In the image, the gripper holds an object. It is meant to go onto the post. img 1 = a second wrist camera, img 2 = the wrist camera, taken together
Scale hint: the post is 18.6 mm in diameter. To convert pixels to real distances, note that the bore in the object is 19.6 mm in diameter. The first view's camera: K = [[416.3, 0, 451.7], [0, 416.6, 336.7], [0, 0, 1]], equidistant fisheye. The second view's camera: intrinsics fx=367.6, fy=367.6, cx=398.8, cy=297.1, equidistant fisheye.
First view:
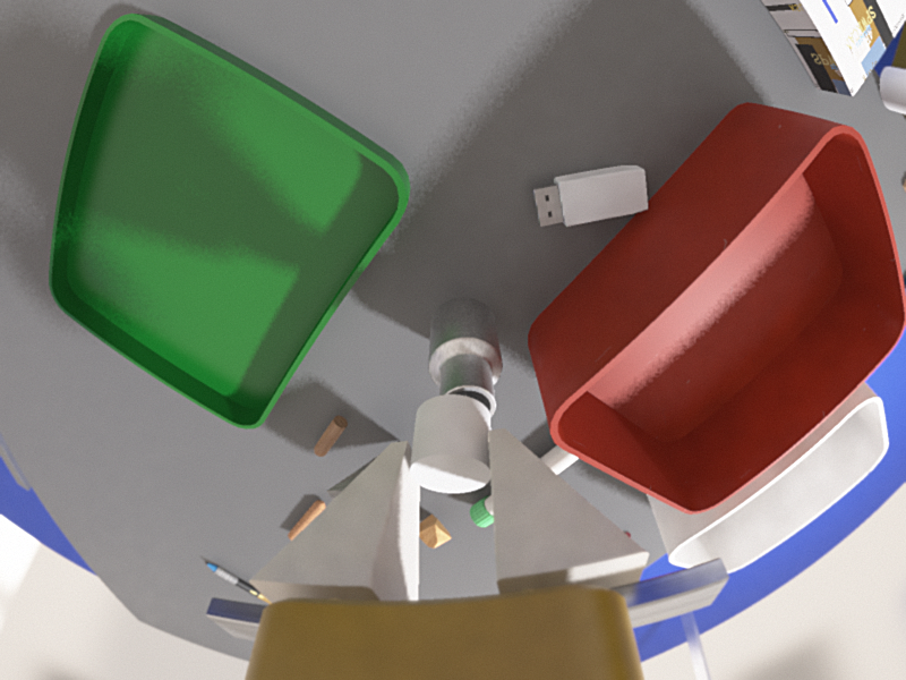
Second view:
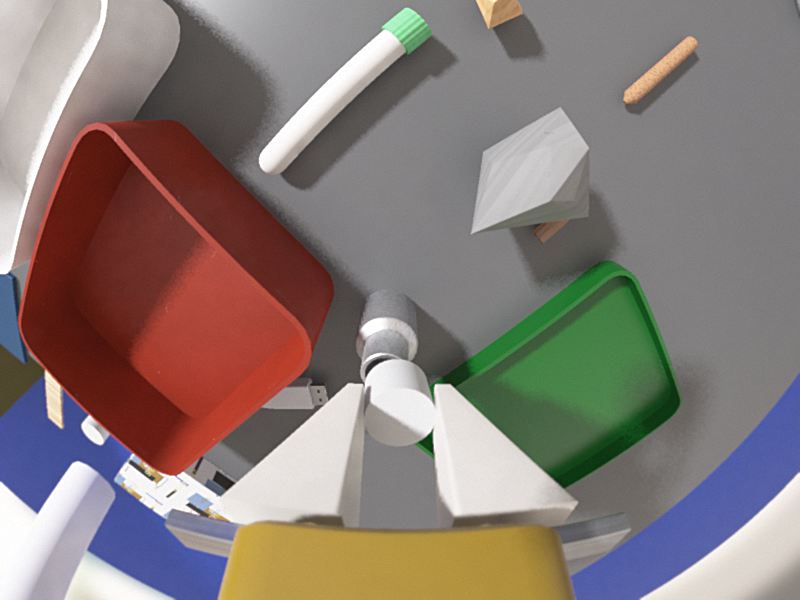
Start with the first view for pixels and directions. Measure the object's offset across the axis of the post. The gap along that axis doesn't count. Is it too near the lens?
Yes
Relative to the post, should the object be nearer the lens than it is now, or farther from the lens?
Farther
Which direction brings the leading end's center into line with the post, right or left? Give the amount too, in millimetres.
Right, 4.6 mm
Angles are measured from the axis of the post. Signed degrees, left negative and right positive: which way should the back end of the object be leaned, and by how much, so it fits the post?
+3°
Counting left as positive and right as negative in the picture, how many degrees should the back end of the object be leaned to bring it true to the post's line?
-3°
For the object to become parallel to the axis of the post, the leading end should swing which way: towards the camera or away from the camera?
Away
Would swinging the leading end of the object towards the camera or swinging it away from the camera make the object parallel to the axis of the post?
Away
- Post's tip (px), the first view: (467, 407)
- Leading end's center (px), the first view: (453, 417)
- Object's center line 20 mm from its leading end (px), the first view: (450, 472)
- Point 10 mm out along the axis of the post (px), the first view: (468, 430)
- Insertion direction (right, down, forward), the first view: [-0.01, -0.56, 0.83]
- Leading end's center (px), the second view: (396, 386)
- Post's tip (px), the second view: (384, 374)
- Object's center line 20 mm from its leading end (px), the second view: (400, 417)
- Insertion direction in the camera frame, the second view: [0.00, -0.42, 0.91]
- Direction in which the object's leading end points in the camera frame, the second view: [-0.07, -0.29, 0.96]
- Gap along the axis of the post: 5.3 mm
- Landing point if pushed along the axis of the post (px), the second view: (396, 378)
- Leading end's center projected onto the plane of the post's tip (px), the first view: (453, 405)
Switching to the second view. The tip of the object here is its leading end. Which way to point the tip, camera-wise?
Toward the camera.
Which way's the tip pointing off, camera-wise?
Away from the camera.
